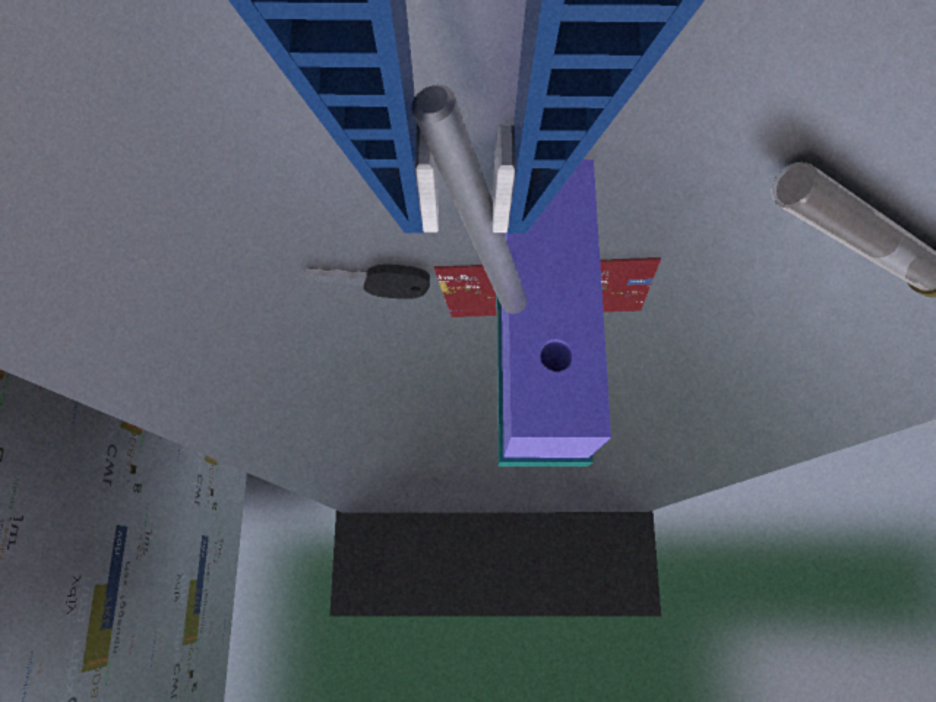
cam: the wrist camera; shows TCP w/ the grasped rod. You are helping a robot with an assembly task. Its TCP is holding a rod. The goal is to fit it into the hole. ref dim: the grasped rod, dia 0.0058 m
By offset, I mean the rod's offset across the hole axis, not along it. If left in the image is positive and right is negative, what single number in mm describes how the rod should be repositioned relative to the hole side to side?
-13 mm

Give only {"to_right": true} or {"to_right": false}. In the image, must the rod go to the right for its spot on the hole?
{"to_right": true}

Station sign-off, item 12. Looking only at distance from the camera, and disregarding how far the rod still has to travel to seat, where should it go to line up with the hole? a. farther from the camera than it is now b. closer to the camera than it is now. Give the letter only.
b

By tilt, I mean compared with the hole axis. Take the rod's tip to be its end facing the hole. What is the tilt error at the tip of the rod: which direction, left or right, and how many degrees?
Right, 12°

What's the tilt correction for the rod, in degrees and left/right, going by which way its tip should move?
12° left
